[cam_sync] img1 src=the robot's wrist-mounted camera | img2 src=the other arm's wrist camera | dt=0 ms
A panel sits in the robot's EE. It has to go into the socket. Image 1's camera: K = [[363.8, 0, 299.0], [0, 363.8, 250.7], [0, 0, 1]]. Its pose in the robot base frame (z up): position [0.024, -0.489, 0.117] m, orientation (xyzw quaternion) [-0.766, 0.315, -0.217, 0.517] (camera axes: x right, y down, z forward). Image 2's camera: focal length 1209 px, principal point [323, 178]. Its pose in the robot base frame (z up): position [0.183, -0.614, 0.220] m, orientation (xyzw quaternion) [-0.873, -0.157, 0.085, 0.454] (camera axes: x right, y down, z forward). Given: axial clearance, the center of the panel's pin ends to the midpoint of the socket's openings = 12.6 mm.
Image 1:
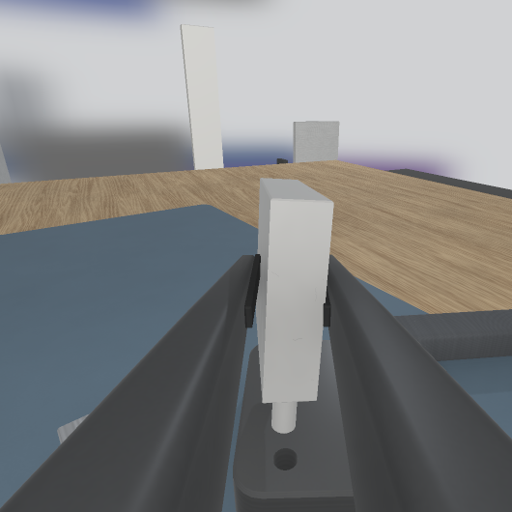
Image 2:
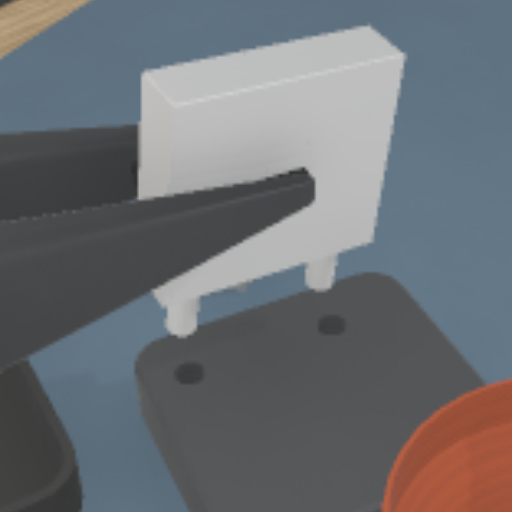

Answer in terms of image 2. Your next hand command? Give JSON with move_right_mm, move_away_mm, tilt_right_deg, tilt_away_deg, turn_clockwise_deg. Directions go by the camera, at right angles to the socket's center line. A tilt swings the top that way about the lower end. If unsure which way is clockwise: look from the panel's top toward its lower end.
{"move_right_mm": 2.0, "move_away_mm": -2.0, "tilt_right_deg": -7, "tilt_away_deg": 1, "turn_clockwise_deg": 6}
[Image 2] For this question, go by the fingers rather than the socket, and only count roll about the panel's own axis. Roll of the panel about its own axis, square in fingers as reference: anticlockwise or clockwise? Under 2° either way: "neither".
Anticlockwise
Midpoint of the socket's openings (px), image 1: [285, 411]
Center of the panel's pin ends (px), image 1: [277, 385]
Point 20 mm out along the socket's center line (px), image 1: [285, 365]
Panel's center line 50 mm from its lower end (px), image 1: [285, 243]
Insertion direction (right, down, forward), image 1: [-0.01, 0.93, 0.37]
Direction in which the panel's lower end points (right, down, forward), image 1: [-0.06, 0.96, 0.27]
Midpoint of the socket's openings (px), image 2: [262, 348]
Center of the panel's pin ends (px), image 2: [252, 304]
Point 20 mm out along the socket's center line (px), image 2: [259, 285]
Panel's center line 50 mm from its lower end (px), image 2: [271, 130]
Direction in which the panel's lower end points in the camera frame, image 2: [-0.12, 0.81, 0.57]
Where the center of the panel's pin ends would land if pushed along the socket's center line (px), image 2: [254, 343]
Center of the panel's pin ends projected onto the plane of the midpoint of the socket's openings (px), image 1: [278, 413]
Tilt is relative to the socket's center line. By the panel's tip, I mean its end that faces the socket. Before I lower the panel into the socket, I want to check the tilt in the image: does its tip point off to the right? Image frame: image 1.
No
